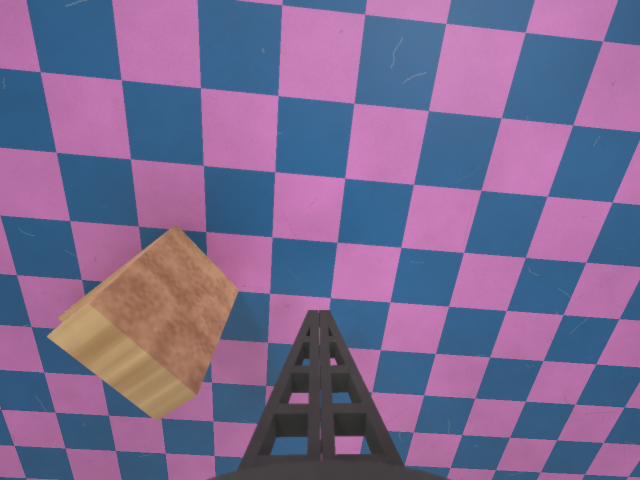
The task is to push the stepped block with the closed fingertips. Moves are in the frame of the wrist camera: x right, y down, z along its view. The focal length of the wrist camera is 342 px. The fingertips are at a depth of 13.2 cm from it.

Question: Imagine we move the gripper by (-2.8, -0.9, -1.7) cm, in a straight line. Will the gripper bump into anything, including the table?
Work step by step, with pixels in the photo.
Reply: Path of the gripper's tip: (318, 317) to (235, 301)
Height above the table: 3.8 cm to 5.0 cm
Nothing is in the way.
Answer: No.
